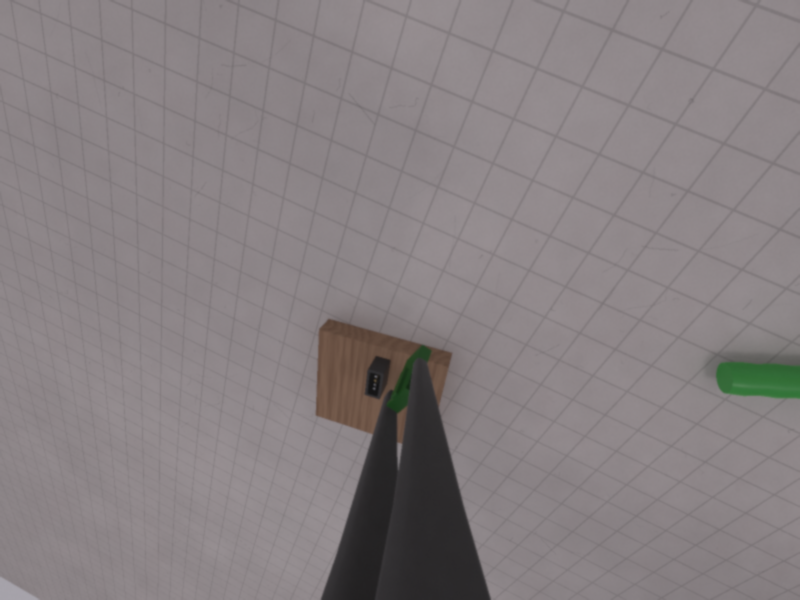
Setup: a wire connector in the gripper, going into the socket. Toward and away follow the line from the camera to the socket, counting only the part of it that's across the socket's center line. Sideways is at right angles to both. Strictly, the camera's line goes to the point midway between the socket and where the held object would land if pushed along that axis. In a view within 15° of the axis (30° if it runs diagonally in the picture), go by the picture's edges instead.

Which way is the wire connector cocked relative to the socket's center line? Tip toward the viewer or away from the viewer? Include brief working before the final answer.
If it were straight, the wire connector would be seen about 36° from end-on
It's seen about 45° from end-on
Its tail end leans 45 - 36 = 9° away from the viewer, so its tip points toward the viewer
So: Toward
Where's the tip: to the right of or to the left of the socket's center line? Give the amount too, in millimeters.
Right, 12.5 mm
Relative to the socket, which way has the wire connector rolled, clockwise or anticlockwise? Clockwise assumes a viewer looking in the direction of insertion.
Clockwise
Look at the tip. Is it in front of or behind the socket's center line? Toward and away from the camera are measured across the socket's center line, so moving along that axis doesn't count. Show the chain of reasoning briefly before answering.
Tip at (419, 355), socket at (373, 384)
Gap along the axis ≈ 1.7 mm
Pushed straight in, it lands at (420, 353)
Its miss has a component of 48.8 px toward the viewer
Scale that way ≈ 1.74 px/mm
Offset = 48.8 / 1.74 = 28.0 mm
So: In front
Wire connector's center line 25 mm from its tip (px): (402, 399)
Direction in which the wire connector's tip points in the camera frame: [0.29, -0.54, 0.79]
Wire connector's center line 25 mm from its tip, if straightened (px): (403, 393)
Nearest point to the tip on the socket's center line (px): (372, 386)
